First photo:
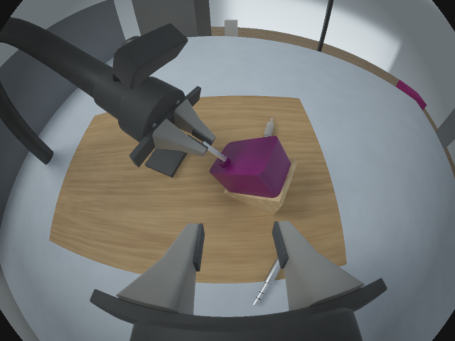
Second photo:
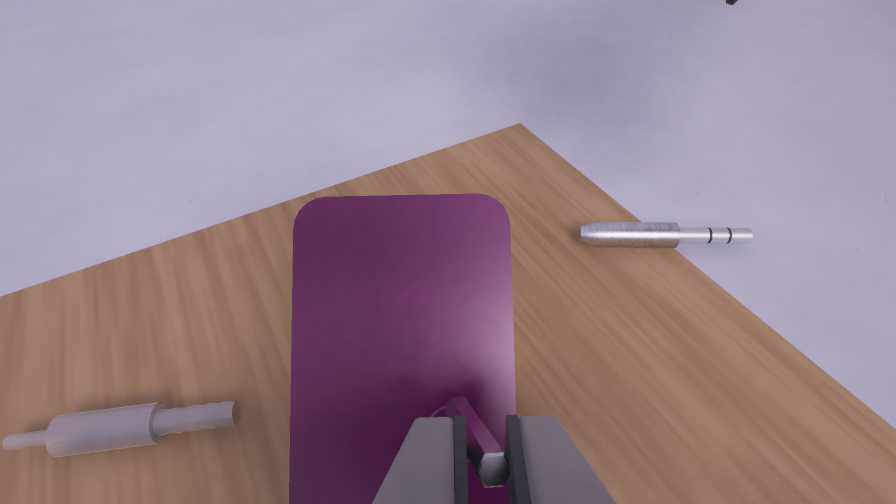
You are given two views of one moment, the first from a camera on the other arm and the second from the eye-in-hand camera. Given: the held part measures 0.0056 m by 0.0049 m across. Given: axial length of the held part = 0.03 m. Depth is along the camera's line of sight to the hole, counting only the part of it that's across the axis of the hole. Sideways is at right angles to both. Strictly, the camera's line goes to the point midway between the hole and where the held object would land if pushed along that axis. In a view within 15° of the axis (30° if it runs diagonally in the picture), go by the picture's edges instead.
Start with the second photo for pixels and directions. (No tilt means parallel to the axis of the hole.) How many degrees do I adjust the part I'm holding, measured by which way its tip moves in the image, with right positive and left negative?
10°
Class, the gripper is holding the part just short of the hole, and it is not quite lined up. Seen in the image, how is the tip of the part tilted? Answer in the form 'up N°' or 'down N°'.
up 5°
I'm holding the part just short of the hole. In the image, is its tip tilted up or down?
Up
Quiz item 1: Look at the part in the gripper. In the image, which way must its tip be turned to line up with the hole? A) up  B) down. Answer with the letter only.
B
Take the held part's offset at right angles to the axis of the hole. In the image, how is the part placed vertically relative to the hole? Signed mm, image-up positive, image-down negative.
+5.5 mm
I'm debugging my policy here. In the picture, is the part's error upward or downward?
Upward
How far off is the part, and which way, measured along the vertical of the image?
5.5 mm toward the top
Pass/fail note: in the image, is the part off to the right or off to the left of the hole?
Off to the right
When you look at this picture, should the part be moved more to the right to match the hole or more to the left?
left
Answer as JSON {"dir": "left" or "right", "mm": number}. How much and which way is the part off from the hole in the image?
{"dir": "right", "mm": 0.7}
